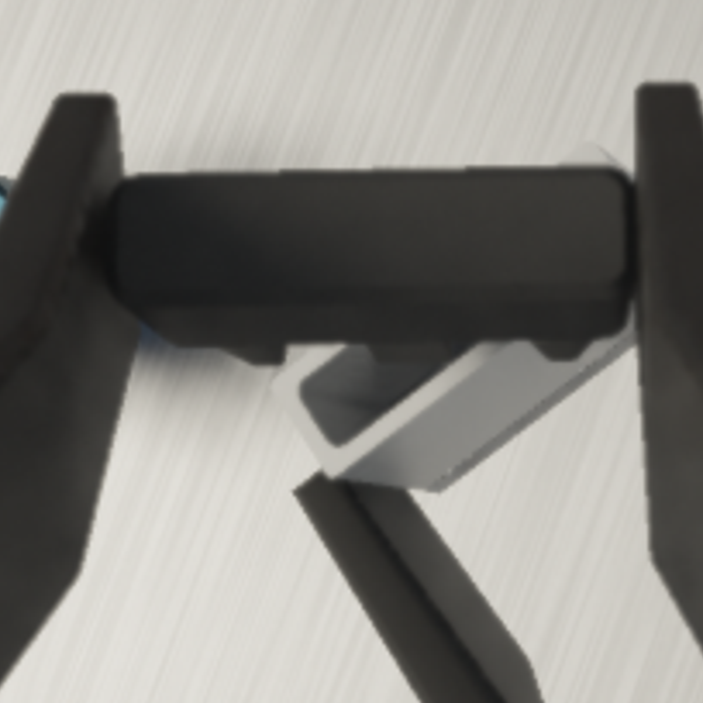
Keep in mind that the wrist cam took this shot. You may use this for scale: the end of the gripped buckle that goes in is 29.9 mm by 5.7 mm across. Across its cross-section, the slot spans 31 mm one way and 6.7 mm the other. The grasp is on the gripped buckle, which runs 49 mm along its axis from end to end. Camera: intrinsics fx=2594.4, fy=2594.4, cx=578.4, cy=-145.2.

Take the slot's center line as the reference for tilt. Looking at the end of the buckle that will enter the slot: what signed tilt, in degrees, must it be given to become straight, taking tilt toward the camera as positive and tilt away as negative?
12°
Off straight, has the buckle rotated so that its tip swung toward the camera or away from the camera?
Away from the camera
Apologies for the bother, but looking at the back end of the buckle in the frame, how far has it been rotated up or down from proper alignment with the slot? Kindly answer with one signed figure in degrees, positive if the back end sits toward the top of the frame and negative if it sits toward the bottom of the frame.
+6°
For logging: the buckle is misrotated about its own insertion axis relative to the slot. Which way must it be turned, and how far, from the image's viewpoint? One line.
counterclockwise 34 degrees
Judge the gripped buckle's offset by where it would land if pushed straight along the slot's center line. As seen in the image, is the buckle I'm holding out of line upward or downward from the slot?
downward
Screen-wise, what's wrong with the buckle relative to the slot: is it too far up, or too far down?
It's too far down on the screen.
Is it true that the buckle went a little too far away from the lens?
Yes
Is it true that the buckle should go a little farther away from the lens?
No
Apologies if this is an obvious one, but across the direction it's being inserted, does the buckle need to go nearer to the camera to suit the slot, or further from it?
nearer
